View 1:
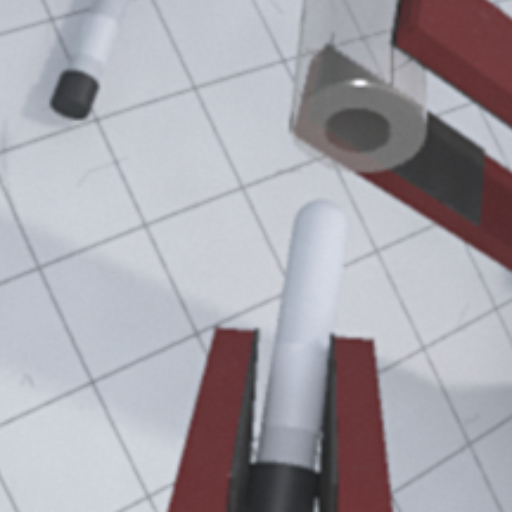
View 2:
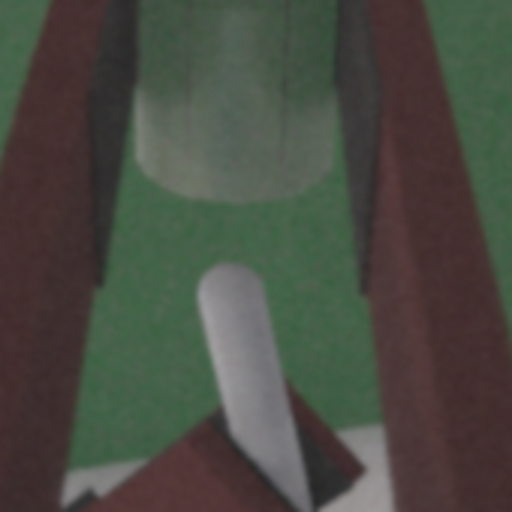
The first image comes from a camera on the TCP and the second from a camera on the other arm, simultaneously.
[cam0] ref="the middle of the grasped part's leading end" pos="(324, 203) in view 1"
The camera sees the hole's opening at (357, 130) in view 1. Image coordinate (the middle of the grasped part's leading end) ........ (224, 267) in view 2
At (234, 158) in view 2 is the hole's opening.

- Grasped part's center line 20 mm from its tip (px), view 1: (305, 328)
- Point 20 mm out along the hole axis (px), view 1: (352, 229)
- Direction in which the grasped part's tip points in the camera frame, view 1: [0.13, -0.93, 0.34]
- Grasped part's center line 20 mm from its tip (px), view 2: (254, 396)
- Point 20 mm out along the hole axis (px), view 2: (231, 303)
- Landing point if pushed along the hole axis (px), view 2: (227, 135)
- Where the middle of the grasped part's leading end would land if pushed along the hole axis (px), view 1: (331, 112)

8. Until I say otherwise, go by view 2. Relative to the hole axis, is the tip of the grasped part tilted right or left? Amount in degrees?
12 deg left

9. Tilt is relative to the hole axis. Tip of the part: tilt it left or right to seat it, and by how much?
Right by 12°

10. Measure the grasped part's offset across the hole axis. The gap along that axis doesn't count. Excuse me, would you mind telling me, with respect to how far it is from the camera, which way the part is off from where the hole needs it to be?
Too far from the camera

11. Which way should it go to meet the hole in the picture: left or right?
Right

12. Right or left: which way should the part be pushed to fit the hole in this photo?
It should be pushed to the right.

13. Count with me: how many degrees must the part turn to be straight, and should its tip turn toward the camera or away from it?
3 degrees, toward the camera.

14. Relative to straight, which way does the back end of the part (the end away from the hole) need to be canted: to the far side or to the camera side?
Far side

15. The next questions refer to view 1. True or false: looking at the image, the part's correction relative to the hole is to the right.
True
